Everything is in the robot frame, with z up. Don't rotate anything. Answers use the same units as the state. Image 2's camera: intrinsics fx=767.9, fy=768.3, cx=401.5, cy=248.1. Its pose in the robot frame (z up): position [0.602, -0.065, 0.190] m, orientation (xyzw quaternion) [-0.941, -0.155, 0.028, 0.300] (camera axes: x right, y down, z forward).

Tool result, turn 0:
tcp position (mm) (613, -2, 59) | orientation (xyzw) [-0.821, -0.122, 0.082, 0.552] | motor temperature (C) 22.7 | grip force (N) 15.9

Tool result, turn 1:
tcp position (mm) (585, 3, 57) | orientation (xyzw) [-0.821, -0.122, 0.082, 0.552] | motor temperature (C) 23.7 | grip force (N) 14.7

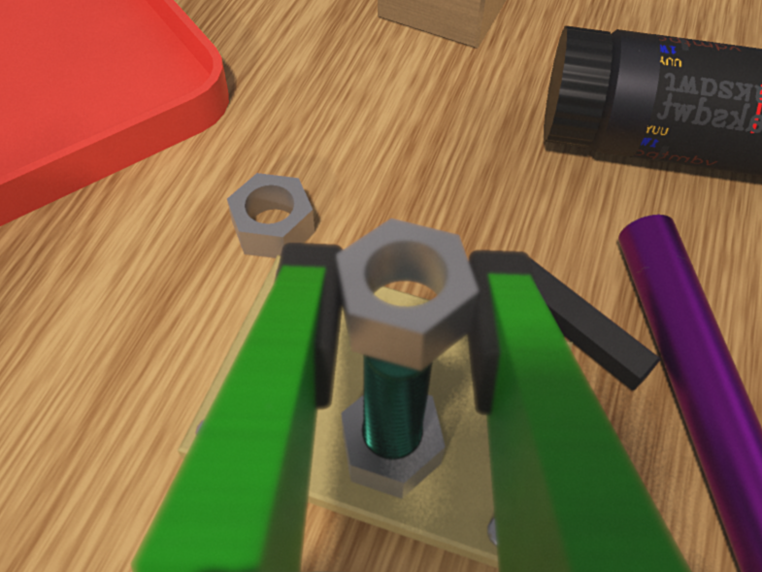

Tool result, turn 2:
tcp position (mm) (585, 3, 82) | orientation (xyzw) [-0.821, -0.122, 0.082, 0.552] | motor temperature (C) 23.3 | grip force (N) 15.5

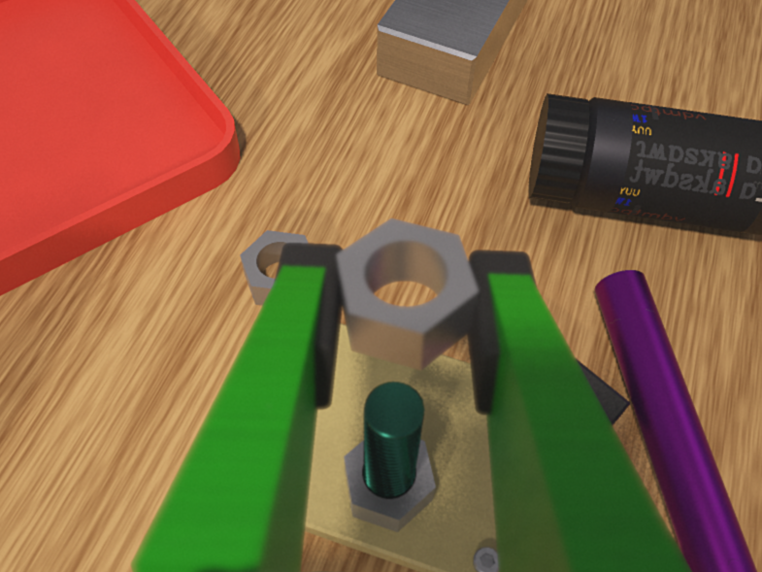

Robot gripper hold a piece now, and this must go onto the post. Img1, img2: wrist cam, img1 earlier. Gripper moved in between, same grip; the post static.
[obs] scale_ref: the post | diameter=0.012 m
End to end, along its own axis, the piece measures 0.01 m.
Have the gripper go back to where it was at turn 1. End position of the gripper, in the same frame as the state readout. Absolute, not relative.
(585, 3, 57)
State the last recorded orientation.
[-0.821, -0.122, 0.082, 0.552]
